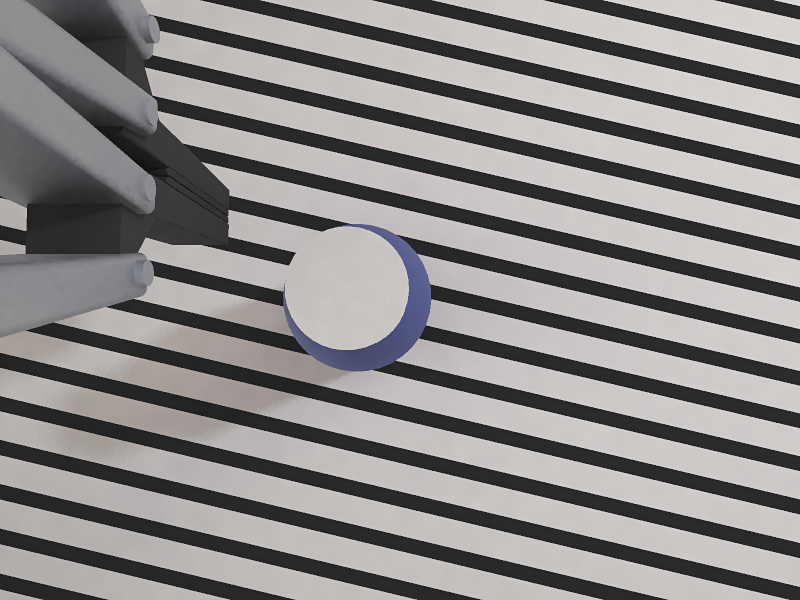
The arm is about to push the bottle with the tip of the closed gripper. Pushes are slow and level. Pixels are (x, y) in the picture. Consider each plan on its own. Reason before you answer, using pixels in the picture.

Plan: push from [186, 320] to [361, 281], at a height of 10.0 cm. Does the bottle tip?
Center of mass: [363, 302]
The push is 10.0 cm up, and the edge of the base is 2.1 cm past the center of mass.
Tipping takes table friction over about 0.2, and most tables have more.
Answer: Yes

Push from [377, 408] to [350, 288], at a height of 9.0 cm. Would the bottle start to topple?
Center of mass: [363, 302]
The push is 9.0 cm up, and the edge of the base is 2.1 cm past the center of mass.
Tipping takes table friction over about 0.2, and most tables have more.
Answer: Yes
